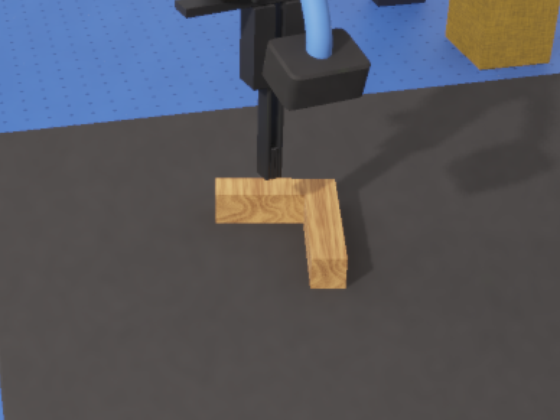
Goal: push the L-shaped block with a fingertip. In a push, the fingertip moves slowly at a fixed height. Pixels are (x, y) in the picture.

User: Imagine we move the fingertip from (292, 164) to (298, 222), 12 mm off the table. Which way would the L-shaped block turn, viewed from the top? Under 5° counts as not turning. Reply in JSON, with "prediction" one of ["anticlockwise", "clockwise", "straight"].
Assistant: {"prediction": "straight"}
